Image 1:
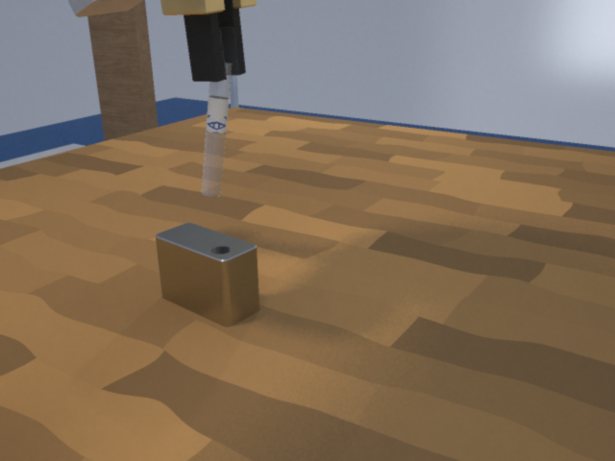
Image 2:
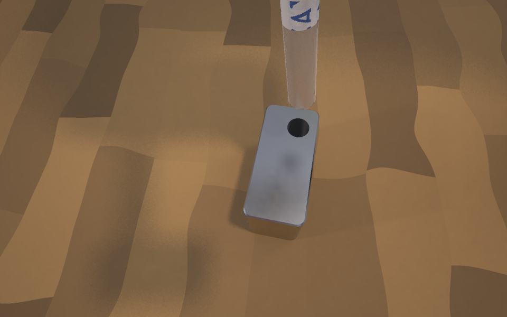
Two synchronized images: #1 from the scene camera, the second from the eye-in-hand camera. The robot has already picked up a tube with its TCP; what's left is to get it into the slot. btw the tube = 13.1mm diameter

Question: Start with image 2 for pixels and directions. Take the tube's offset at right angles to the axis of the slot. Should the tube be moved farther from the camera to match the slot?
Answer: Yes
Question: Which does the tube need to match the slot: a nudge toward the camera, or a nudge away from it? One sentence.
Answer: It needs a nudge away from the camera.
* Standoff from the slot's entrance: 3.9 cm
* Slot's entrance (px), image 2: (298, 127)
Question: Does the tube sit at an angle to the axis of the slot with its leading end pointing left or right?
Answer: Right
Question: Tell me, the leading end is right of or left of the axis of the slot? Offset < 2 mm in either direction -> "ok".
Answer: ok
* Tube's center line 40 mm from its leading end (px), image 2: (300, 28)
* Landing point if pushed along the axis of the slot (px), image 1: (214, 247)
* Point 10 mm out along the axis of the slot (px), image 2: (299, 119)
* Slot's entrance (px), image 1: (221, 250)
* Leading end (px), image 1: (210, 195)
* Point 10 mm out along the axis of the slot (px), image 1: (220, 236)
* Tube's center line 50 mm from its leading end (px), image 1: (216, 121)
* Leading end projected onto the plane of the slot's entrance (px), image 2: (295, 137)
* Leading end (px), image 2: (301, 100)
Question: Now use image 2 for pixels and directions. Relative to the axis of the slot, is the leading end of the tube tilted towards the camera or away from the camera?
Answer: Towards
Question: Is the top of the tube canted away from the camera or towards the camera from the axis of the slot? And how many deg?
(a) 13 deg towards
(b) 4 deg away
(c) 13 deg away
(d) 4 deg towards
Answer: b
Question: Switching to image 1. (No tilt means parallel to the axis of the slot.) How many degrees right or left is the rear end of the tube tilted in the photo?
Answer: 8° right.
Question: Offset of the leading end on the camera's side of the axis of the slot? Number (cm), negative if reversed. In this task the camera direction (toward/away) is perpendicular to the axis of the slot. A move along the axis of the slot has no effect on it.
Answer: -0.6
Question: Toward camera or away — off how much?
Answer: 6 mm away from the camera.
